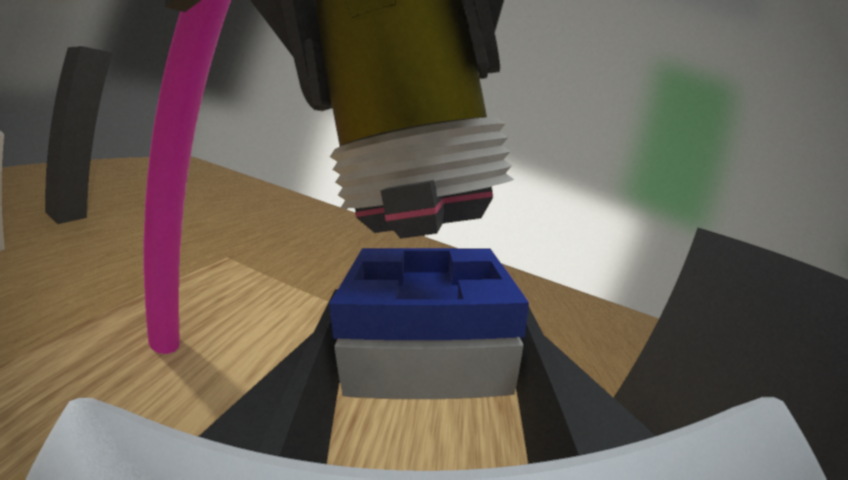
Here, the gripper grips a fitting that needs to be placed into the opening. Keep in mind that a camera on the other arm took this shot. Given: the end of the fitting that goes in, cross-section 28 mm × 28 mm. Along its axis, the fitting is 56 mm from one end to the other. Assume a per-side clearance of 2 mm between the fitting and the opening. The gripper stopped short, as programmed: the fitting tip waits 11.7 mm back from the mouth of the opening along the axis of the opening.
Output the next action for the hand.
Swing the fitting's rear end 10 degrees right, pivoting on its tip. Twist it 11 degrees counterclockwise, as seen from its rear end. Move the fitting 3.1 mm to the far side. Then slide it straight in.

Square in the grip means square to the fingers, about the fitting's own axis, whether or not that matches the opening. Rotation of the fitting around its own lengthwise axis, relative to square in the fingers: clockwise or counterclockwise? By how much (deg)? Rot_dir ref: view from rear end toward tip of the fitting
0 degrees

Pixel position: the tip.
(429, 222)

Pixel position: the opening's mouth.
(427, 270)

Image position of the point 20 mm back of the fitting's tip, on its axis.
(411, 127)

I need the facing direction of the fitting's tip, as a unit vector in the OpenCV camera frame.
[0.18, 0.95, 0.24]

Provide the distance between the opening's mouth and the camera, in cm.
7.6 cm

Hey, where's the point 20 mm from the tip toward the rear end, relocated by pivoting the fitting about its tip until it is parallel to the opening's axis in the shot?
(429, 125)

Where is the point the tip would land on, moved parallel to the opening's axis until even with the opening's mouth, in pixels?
(428, 274)
